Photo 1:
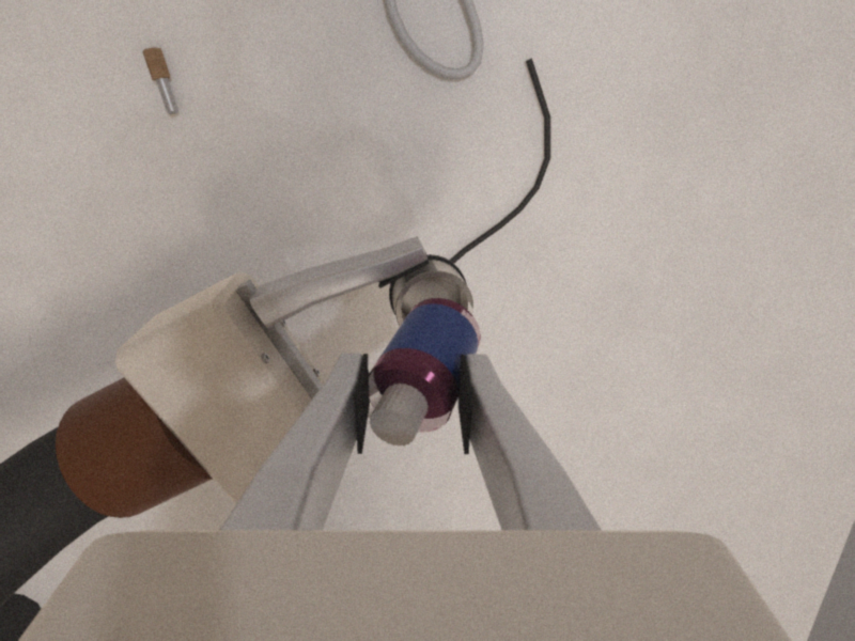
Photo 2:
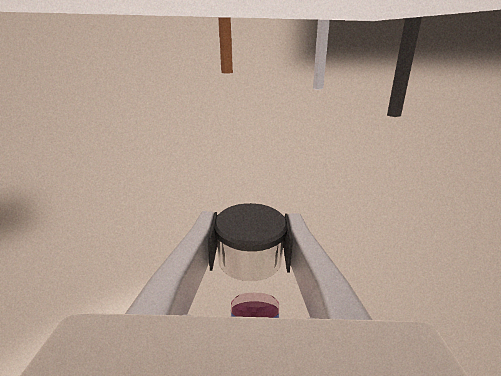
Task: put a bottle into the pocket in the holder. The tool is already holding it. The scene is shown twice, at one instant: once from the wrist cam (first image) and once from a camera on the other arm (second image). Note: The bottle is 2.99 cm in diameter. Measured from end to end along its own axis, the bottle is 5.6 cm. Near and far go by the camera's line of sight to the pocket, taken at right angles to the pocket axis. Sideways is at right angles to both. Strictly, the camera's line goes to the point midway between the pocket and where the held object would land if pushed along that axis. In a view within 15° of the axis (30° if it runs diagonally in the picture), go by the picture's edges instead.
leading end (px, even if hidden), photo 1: (444, 328)
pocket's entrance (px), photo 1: (435, 309)
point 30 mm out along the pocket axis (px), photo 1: (445, 334)
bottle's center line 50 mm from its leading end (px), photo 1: (398, 414)
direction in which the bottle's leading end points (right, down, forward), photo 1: [0.31, -0.52, 0.79]
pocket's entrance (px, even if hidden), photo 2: (249, 258)
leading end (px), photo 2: (255, 299)
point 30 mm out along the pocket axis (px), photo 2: (249, 296)
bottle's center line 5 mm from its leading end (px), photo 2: (255, 307)
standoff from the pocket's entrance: 32.7 mm
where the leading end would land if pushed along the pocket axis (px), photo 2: (256, 257)
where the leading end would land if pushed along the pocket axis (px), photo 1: (432, 301)

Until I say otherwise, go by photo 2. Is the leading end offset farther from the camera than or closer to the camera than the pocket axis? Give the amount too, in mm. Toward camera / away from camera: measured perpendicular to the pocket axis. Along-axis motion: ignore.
farther, 0.8 mm

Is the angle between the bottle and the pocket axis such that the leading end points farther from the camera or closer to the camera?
farther

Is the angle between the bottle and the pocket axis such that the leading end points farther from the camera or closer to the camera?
farther
